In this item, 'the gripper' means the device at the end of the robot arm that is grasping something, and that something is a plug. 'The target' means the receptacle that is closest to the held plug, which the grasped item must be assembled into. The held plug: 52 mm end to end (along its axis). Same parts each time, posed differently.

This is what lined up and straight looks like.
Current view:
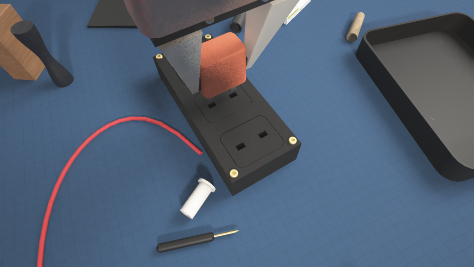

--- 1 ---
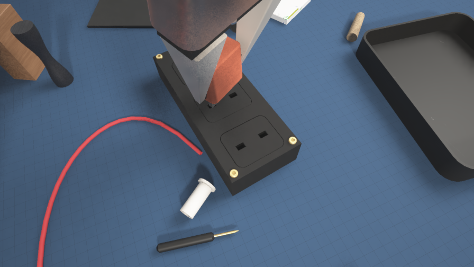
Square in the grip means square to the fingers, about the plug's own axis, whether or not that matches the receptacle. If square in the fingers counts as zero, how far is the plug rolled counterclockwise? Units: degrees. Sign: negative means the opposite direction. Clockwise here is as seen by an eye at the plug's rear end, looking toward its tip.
0.0
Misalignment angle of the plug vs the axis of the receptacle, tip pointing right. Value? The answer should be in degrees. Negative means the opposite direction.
2.2
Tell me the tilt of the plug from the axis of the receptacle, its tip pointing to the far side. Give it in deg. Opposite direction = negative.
0.3
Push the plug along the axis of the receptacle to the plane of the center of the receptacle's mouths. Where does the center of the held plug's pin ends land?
(221, 101)

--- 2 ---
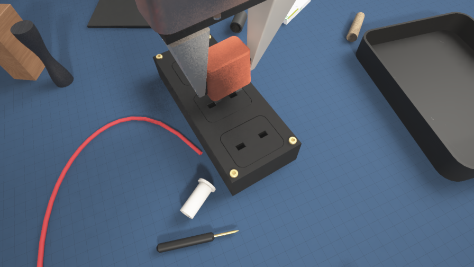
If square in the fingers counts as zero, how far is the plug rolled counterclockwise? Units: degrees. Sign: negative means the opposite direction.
-2.0
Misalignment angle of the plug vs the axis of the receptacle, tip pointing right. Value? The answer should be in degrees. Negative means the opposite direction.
1.9
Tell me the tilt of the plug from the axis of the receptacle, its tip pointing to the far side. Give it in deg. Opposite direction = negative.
0.8
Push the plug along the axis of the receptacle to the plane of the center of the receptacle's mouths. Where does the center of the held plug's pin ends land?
(227, 97)

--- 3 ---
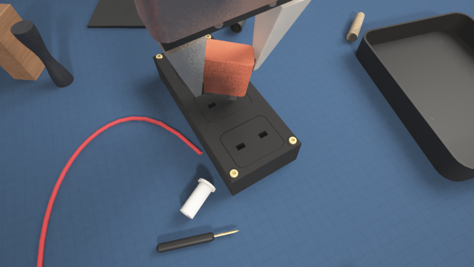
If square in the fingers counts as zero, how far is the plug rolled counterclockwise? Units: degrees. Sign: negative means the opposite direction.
-32.2
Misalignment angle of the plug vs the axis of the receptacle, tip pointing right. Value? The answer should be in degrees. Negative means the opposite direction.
-11.6
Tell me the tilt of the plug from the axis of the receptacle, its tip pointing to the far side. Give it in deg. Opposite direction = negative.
-1.8
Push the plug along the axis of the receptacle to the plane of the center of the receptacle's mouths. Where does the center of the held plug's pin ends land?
(220, 100)

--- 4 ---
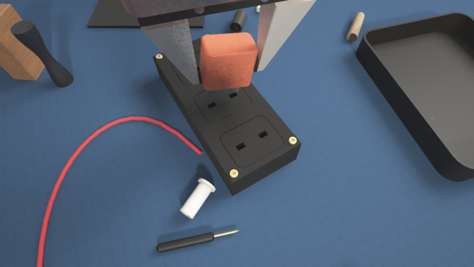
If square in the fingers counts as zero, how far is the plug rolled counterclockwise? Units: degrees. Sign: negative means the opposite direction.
3.3
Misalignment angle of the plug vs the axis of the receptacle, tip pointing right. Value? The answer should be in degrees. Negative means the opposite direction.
-9.9
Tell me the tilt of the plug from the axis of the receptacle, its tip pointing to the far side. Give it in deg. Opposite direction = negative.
-2.7
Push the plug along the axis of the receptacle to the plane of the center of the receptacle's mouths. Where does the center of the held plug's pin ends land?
(223, 101)

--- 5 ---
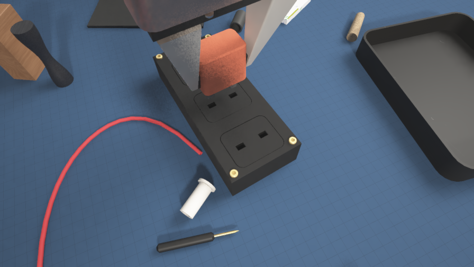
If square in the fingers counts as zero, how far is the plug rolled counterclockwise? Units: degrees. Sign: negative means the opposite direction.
0.0
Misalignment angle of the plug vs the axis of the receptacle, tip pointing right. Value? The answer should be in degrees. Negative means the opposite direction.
0.0
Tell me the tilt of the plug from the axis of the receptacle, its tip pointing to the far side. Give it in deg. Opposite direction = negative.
0.0
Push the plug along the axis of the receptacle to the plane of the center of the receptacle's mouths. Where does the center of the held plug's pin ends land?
(222, 99)

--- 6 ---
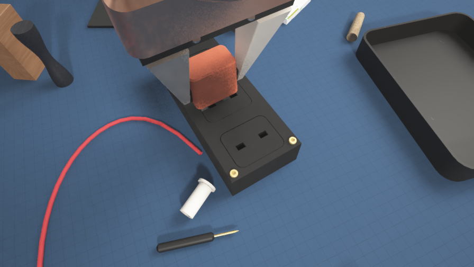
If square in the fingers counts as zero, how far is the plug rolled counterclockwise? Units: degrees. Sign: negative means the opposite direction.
0.0
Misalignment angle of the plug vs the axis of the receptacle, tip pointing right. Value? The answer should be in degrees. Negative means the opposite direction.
1.0
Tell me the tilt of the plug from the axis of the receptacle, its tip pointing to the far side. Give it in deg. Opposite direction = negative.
0.9
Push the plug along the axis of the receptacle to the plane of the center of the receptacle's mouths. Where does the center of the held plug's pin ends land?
(214, 103)

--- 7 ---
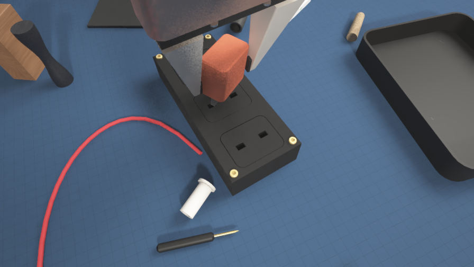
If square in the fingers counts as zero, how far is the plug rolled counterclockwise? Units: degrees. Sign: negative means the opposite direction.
29.4
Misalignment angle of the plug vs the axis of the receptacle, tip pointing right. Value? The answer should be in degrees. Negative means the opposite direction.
-8.0
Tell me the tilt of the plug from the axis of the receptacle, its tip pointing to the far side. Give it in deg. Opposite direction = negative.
-0.3
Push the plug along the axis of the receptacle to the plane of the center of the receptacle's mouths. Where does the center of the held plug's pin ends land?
(221, 97)
